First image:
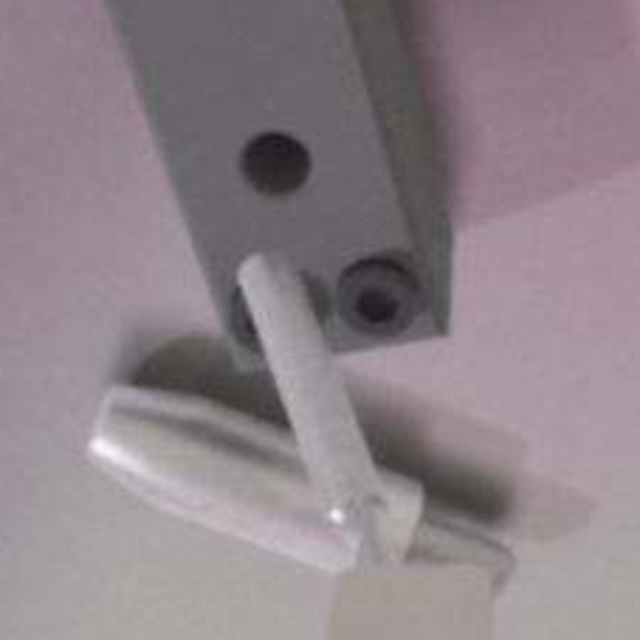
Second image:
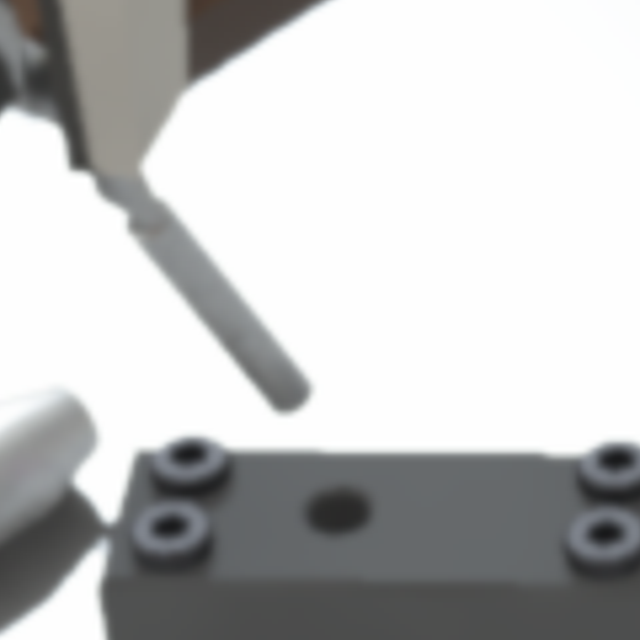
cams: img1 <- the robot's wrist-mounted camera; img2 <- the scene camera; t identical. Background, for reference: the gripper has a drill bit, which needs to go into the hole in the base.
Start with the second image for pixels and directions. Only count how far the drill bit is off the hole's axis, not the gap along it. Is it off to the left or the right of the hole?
left

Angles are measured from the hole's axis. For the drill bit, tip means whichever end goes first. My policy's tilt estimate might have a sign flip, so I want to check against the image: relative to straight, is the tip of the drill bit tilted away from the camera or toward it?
The tip is tilted away from the camera.

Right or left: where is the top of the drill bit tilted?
left

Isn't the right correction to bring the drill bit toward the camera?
Yes
